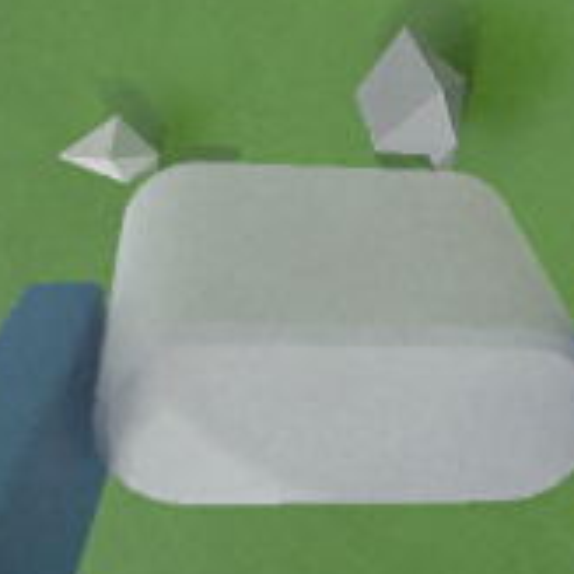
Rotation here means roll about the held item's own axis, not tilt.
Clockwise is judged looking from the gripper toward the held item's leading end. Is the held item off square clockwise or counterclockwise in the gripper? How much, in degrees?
Clockwise, 7°

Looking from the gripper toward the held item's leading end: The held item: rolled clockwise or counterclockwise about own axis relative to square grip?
Clockwise

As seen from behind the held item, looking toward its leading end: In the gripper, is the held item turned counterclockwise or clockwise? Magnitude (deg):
Clockwise, 7°
